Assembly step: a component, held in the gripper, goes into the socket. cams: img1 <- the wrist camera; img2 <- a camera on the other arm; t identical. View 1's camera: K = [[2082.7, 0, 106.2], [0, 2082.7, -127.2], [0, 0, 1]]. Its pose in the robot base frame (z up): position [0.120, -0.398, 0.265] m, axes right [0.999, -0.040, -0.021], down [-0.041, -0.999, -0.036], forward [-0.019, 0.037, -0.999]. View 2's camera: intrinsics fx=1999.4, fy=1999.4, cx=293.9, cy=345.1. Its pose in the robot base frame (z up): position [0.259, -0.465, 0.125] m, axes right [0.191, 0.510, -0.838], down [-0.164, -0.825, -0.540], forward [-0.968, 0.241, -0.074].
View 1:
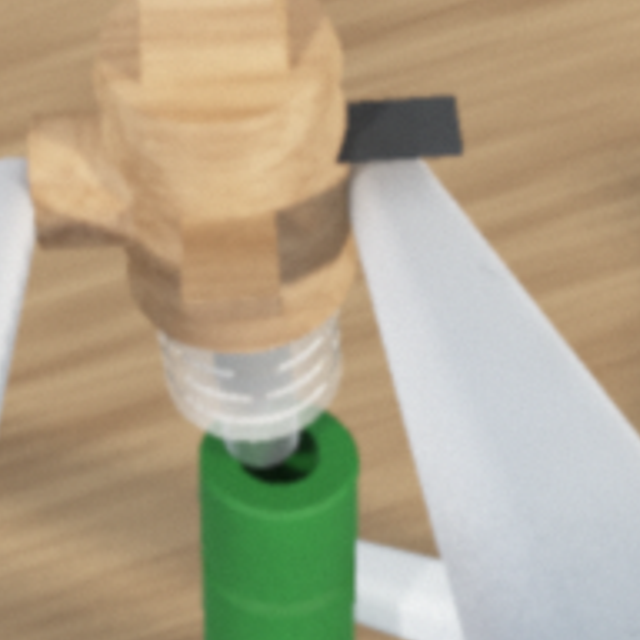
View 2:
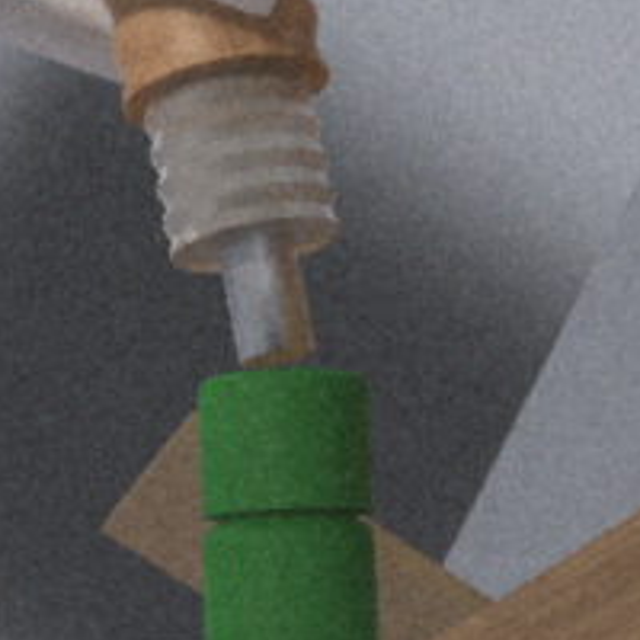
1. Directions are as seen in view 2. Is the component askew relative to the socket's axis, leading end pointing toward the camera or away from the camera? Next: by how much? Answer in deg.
toward, 3°
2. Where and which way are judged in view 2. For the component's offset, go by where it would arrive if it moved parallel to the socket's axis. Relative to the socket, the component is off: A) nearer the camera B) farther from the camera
B
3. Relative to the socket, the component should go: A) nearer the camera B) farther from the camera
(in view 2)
A
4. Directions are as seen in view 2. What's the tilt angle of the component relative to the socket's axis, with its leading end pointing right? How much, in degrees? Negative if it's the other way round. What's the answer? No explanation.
9
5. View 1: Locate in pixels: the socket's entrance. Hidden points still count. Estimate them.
(278, 452)
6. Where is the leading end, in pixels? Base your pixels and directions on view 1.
(261, 436)
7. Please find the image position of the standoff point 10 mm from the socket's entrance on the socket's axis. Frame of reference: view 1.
(278, 350)
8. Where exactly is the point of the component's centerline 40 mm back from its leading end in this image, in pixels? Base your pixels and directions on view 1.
(213, 32)
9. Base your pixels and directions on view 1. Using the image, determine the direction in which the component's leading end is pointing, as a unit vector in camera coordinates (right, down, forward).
[0.12, 0.76, 0.63]
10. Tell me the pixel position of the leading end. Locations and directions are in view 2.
(278, 357)
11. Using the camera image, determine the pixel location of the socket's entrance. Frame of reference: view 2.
(282, 380)
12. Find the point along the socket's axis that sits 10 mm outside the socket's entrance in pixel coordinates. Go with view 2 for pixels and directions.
(277, 236)
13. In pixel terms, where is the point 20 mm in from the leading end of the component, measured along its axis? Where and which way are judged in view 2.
(224, 85)
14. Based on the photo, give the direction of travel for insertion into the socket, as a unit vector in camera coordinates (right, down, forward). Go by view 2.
[0.04, 0.99, -0.16]
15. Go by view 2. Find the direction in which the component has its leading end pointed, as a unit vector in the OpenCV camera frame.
[0.19, 0.96, -0.20]
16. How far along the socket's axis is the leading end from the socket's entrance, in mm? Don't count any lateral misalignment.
1.8 mm
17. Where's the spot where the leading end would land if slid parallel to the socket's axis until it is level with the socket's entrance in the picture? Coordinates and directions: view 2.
(279, 383)
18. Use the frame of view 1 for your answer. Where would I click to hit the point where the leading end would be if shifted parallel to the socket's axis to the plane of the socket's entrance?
(261, 453)
